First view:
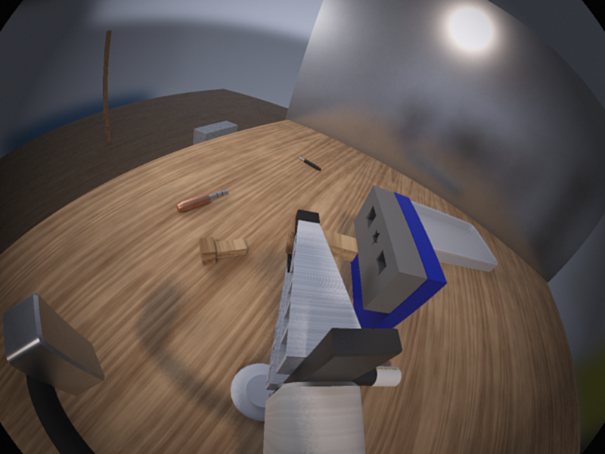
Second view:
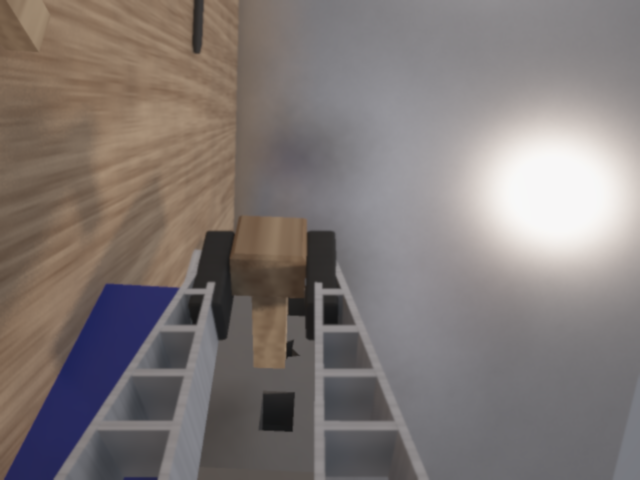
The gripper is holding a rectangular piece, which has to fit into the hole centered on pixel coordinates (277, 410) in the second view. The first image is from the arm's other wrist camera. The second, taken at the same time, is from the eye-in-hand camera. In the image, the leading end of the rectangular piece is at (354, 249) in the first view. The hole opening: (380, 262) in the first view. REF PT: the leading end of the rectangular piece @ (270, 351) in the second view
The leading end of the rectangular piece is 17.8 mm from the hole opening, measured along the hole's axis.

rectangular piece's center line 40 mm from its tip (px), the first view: (297, 234)
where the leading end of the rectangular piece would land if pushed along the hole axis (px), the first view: (376, 255)
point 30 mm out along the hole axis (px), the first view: (339, 252)
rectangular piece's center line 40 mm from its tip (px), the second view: (270, 249)

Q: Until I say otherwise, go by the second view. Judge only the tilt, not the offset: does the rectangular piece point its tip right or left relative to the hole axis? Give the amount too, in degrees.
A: right, 1 degree
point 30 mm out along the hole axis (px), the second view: (279, 347)
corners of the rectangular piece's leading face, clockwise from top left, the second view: (257, 334), (286, 335), (284, 368), (253, 367)
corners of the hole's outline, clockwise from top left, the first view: (382, 249), (386, 266), (378, 276), (375, 259)
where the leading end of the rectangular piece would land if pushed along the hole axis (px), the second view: (270, 386)

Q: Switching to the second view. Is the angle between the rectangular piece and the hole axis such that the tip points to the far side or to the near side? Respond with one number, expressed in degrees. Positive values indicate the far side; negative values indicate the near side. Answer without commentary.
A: 0

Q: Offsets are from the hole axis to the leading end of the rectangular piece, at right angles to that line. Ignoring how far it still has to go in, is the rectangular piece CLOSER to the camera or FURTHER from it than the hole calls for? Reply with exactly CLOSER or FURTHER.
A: FURTHER

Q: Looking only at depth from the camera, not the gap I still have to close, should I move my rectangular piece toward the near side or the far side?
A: Toward the near side.

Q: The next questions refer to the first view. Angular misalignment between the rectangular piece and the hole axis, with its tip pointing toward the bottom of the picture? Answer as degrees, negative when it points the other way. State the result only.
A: -1
